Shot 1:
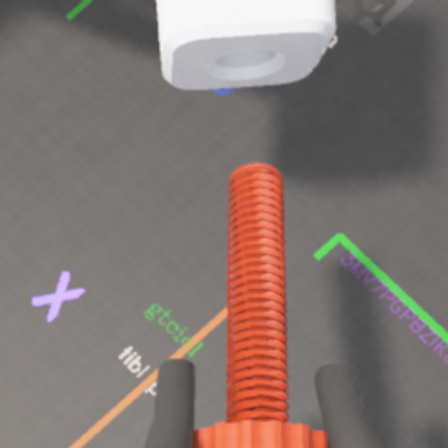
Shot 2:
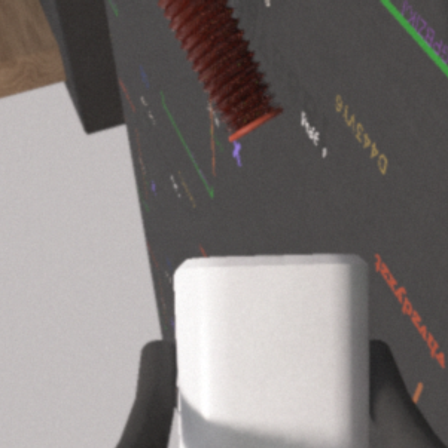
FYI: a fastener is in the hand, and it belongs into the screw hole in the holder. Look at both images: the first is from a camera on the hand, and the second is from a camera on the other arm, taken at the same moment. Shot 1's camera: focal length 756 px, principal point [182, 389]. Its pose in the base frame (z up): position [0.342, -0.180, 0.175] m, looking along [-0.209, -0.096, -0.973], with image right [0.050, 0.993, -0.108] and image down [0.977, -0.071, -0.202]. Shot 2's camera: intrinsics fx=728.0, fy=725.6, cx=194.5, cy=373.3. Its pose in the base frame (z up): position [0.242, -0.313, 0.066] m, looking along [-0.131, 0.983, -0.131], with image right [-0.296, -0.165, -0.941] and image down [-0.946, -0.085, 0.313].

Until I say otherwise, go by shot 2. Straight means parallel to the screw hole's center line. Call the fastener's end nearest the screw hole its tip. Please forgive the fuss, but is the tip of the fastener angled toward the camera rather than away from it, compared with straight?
No

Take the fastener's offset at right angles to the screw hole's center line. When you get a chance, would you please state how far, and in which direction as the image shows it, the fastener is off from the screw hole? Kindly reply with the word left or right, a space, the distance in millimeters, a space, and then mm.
left 2.5 mm

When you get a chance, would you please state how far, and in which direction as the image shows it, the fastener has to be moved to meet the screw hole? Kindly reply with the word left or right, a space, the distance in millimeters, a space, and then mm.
right 2.5 mm

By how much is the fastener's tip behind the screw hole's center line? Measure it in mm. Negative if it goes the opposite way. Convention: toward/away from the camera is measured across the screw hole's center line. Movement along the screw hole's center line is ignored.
-0.3

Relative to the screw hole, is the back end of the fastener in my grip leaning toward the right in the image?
No

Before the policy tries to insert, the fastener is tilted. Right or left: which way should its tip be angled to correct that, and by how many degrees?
Left, 26 degrees
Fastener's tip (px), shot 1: [255, 180]
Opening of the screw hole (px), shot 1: [245, 66]
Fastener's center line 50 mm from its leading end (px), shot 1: [257, 390]
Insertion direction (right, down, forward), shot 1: [-0.08, -0.99, -0.06]
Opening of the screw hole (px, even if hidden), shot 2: [273, 261]
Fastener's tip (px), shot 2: [257, 127]
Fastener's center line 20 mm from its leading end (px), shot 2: [206, 26]
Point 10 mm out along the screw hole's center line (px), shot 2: [272, 208]
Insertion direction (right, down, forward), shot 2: [0.03, 1.00, 0.09]
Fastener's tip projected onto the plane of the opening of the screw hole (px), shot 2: [260, 261]
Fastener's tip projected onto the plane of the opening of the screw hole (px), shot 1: [247, 61]

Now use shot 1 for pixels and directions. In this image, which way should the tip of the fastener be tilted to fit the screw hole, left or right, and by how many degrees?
Left, 3 degrees

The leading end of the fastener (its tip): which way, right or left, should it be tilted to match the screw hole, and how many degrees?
Left, 3°
